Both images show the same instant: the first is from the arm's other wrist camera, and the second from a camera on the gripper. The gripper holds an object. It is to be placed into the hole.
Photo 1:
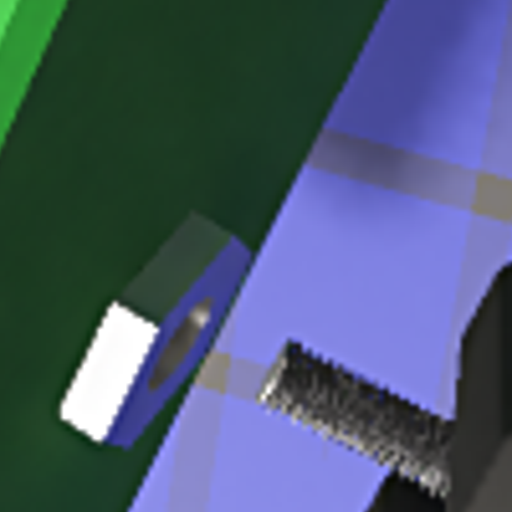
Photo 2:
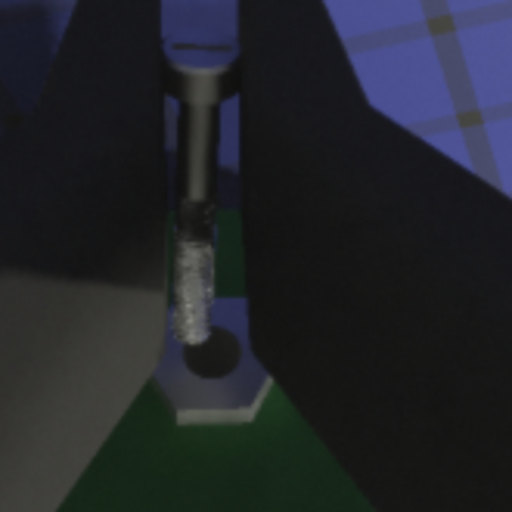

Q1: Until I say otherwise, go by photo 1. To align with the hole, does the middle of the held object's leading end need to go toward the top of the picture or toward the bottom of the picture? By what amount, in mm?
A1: Down, 1 mm

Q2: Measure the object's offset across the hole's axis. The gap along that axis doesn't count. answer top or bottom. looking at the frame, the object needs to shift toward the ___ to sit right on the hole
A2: bottom

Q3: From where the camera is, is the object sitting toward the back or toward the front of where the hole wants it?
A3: front

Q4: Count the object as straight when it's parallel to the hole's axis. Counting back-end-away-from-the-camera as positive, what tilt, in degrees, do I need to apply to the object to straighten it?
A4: -15 degrees

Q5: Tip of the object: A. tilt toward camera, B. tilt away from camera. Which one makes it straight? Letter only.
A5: B

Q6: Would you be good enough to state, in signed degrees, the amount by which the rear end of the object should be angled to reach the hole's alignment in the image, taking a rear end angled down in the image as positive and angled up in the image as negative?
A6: +5°
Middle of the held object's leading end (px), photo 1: (272, 370)
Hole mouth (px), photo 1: (180, 344)
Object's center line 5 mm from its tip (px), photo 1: (385, 427)
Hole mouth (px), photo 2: (211, 352)
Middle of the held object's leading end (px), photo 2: (190, 330)
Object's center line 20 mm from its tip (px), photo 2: (199, 99)
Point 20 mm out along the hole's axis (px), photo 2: (208, 187)
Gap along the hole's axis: 4 mm
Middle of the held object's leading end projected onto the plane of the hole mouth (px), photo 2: (192, 359)
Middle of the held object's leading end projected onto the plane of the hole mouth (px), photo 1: (189, 318)
